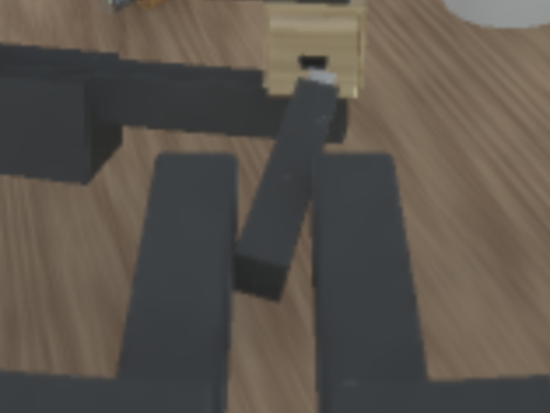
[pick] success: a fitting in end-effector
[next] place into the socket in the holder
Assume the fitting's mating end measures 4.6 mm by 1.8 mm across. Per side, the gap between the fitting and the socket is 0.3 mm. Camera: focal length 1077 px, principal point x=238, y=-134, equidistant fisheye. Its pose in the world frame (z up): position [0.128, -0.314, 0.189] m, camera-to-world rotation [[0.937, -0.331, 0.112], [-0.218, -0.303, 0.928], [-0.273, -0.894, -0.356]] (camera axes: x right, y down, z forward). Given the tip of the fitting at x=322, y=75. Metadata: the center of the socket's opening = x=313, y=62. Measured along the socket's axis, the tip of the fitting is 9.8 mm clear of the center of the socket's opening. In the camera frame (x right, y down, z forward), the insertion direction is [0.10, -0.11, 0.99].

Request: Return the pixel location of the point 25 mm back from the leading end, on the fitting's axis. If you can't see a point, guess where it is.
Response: x=300, y=146
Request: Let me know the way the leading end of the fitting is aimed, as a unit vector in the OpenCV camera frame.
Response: [0.21, -0.26, 0.94]
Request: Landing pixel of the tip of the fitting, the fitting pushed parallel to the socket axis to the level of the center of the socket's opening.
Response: x=323, y=59
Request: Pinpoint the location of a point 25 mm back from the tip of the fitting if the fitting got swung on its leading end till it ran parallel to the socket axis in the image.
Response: x=318, y=124
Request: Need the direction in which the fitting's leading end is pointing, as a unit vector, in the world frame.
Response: [0.38, 0.91, -0.16]
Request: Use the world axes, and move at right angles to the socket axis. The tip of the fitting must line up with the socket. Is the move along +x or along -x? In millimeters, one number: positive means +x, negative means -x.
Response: -2.0
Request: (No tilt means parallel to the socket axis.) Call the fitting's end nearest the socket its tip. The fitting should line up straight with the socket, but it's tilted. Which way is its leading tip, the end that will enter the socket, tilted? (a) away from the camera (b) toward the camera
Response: b
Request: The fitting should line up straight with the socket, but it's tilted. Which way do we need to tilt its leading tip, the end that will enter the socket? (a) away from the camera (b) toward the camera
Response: a
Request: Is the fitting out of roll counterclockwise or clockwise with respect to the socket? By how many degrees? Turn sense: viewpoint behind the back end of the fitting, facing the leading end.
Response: Hard to tell from this view: somewhere between 35 degrees clockwise and 1 degree clockwise. I'd look again from closer, or from another side.
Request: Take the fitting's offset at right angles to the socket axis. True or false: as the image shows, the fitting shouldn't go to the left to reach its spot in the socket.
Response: False
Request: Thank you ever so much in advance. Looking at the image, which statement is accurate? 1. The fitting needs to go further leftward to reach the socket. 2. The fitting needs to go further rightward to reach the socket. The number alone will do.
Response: 1
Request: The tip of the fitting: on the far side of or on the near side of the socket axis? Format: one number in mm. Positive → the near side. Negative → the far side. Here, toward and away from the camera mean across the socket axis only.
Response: 0.8
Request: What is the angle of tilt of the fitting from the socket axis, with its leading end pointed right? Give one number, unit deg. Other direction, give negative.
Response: 6
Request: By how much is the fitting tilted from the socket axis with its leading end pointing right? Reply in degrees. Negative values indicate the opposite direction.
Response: 6
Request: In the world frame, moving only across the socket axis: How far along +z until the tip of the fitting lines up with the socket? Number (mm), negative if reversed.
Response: -0.2
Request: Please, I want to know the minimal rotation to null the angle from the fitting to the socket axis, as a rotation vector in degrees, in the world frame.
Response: [-6, 4, 8]
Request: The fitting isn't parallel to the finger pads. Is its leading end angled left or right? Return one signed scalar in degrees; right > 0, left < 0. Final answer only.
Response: 10
